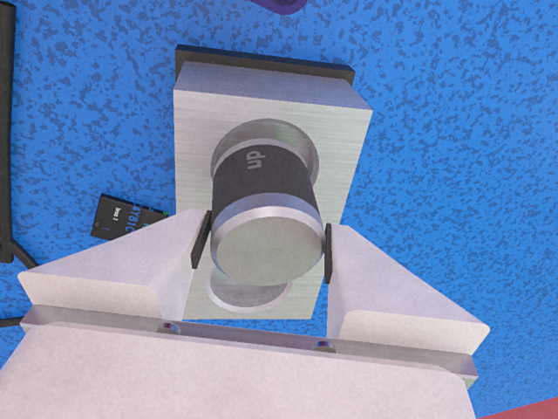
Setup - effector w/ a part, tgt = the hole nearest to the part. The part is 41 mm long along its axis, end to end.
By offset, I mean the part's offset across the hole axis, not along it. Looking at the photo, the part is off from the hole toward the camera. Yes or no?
No
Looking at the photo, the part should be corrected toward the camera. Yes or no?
Yes
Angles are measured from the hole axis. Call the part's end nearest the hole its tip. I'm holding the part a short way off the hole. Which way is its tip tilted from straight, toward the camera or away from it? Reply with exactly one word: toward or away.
toward
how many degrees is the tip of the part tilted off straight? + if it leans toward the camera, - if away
+7°
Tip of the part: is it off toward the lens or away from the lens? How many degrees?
Toward the lens, 7°
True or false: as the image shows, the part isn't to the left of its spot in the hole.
False
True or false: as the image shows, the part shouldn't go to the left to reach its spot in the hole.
True
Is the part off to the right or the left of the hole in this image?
The left
